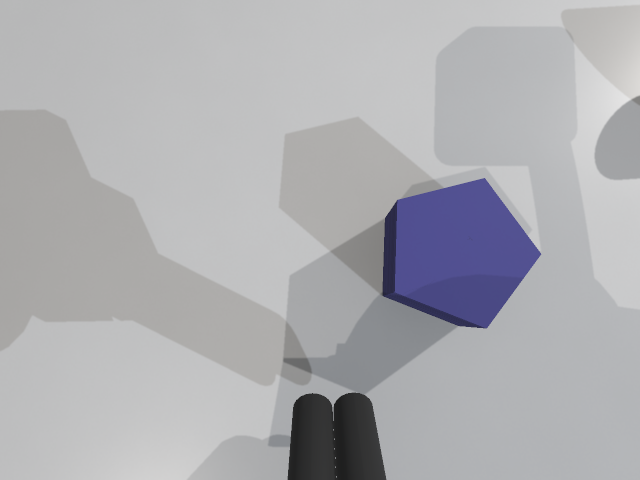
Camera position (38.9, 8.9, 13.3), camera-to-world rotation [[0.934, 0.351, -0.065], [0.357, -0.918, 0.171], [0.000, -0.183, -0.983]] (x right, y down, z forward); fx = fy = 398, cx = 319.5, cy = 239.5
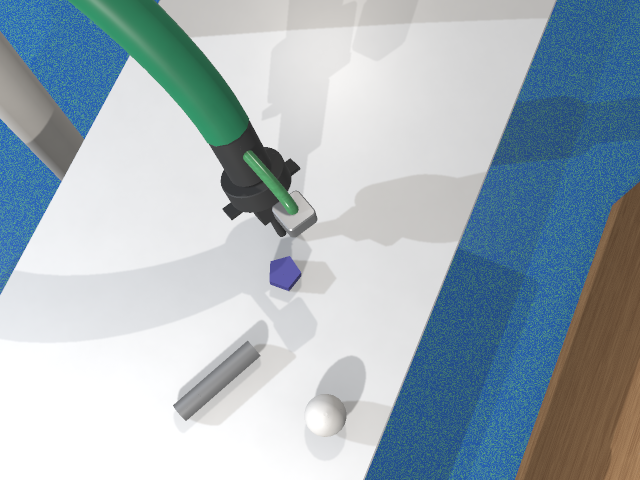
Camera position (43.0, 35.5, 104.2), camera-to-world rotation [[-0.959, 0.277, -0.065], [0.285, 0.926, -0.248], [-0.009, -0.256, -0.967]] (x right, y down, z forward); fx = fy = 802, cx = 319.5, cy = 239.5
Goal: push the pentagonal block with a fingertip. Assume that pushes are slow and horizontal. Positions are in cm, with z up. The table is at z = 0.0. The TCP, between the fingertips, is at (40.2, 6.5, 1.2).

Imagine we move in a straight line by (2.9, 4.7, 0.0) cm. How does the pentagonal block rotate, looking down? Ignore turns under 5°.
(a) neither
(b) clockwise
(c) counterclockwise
c
